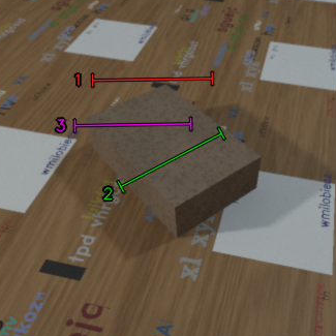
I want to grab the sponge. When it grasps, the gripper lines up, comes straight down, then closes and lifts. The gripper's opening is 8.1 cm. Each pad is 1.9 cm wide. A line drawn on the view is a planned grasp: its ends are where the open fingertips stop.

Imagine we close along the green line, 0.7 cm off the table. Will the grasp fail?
No.
